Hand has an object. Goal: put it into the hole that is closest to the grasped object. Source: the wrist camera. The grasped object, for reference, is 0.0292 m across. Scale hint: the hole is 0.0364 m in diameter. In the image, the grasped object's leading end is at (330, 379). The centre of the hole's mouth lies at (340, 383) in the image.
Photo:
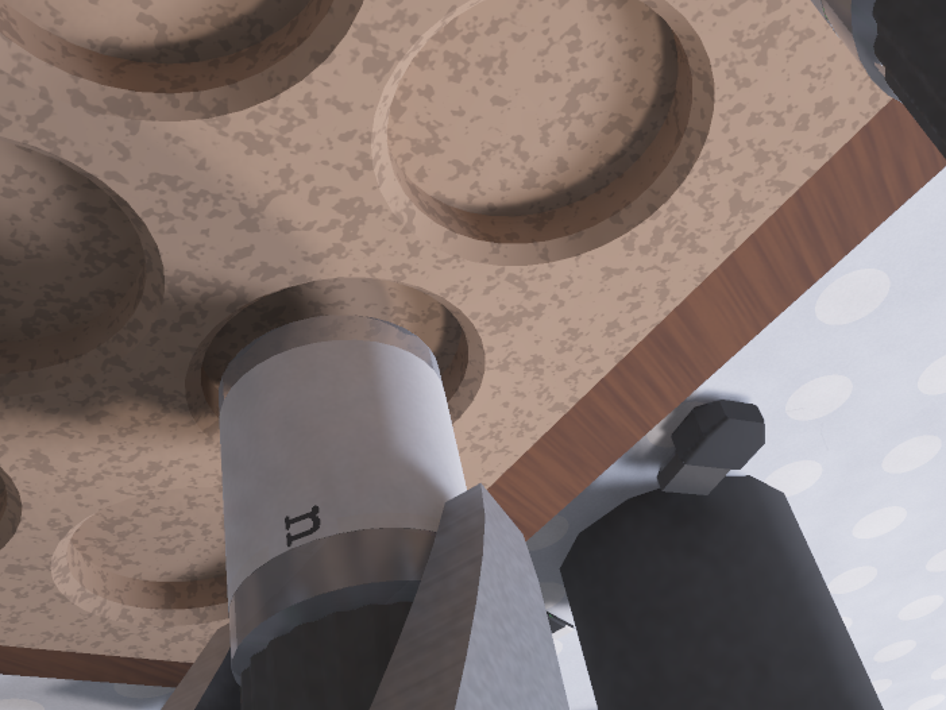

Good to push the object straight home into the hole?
Yes. It's lined up and straight, so slide it straight in.
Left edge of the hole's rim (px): (203, 403)

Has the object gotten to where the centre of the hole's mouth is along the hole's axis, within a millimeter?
Yes
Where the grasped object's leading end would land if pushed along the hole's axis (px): (330, 378)
